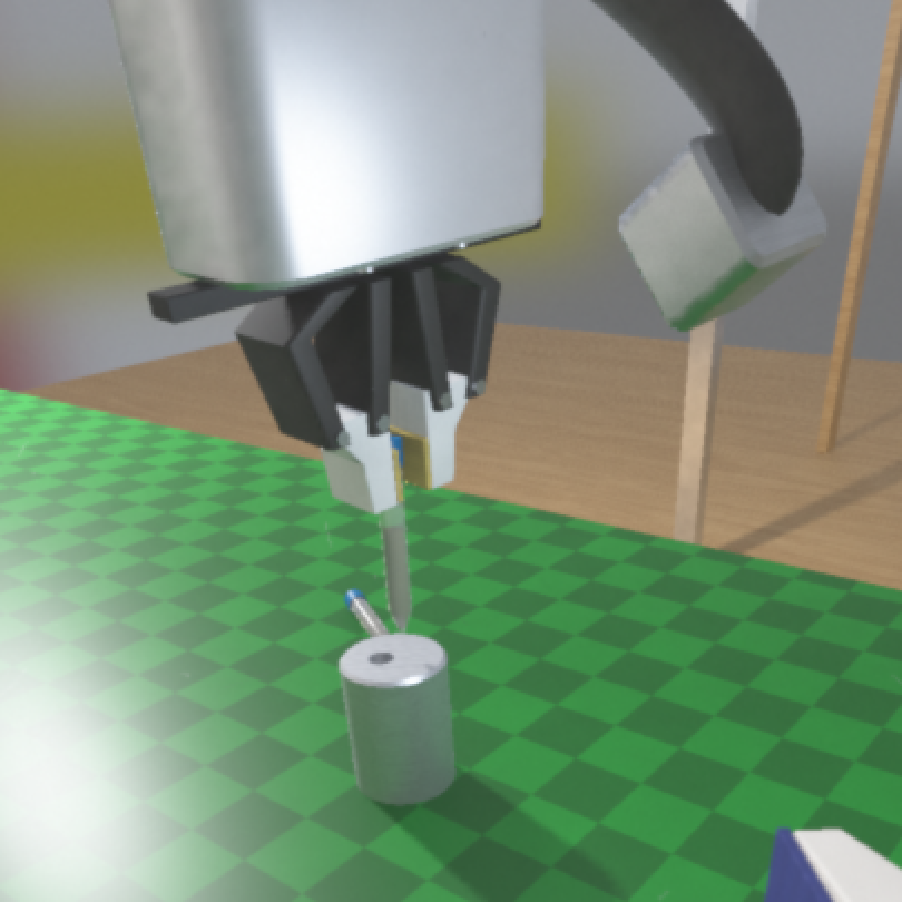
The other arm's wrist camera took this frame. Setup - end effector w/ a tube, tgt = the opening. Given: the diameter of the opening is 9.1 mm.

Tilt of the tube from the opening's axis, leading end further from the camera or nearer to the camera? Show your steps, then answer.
If it were straight, the tube would be seen about 64° from end-on
It's seen about 73° from end-on
Its tail end leans 73 - 64 = 9° further from the camera, so its leading end points nearer to the camera
Answer: nearer
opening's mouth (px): [381, 658]
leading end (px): [402, 631]
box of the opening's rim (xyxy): [368, 652, 394, 664]
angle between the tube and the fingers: 13°
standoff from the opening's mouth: 8.0 mm
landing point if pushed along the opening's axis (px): [404, 651]
